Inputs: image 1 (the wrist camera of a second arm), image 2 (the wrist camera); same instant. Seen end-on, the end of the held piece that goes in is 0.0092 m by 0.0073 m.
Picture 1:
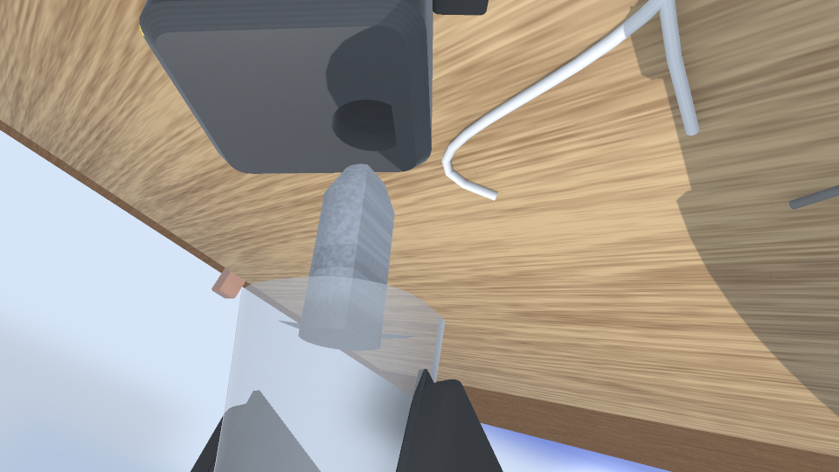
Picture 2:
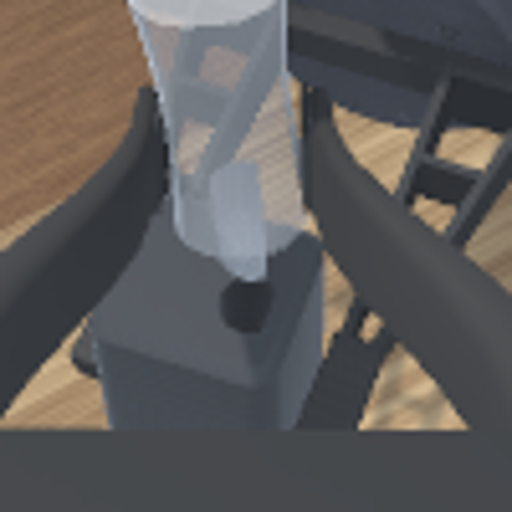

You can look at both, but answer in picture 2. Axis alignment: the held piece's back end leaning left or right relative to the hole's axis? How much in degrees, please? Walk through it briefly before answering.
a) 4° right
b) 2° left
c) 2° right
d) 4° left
Tip at (252, 266)
50 mm back along its center line: (218, 48)
If it were straight, that would be at (242, 43)
The difference has a component of 23.7 px left
At about 7.49 px/mm, that's 23.7 / 7.49 = 3.2 mm
Its back end leans asin(3.2 / 50) = 4° that way, so its tip points right
Answer: d
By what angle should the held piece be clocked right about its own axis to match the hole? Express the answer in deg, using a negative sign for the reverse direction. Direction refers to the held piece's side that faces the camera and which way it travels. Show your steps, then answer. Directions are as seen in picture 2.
Across its tip, its midline runs from (238, 266) to (265, 265)
Matched to the hole, that would run from (239, 262) to (265, 269)
So it's rolled about 21° right
Answer: -21
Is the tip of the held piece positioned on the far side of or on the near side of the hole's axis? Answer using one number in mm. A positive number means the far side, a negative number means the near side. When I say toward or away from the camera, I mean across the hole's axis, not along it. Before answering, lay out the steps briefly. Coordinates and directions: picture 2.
Picture 2: tip at (252, 266), hole at (250, 304)
Picture 1: tip at (365, 176), hole at (370, 127)
Let g be the gap along the axis, d the offset away from picture 2's camera, and s the offset to the right in picture 2
s ≈ 0.6 mm
In picture 2 it looks 5.9 mm out along the axis: 0.56 g + 0.83 d = 5.9
In picture 1 it looks 6.1 mm out along the axis: 0.77 g - 0.54 d - 0.35 s = 6.1
Solving: g = 8.9 mm, d = 1.1 mm
Answer: 1.1
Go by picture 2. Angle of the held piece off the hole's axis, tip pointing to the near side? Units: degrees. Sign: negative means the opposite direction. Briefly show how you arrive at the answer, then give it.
If it were straight, the held piece would be seen about 35° from end-on
It's seen about 35° from end-on
Its back end leans 35 - 35 = 0°
Answer: 0
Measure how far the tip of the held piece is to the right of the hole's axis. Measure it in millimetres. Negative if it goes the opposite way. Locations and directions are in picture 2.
0.6
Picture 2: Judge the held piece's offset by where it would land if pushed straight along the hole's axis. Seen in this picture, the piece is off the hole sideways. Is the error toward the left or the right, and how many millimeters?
Toward the right, 0.6 mm
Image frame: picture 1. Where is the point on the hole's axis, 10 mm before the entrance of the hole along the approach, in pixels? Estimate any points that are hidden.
(364, 188)
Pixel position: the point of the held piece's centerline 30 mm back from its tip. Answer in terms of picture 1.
(328, 434)
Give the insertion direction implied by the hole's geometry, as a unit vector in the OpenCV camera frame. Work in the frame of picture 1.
[0.03, -0.88, 0.48]
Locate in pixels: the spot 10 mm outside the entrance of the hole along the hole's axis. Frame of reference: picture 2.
(248, 268)
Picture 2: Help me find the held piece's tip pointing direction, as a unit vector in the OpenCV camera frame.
[0.09, 0.74, 0.67]
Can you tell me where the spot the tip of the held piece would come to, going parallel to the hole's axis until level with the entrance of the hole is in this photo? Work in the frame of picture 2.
(253, 298)
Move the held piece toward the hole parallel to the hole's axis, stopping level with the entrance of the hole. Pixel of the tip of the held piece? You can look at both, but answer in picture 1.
(370, 121)
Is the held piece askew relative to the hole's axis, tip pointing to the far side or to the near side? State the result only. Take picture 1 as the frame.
Near side
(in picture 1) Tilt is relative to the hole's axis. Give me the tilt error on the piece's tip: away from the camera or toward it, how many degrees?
Toward the camera, 3°
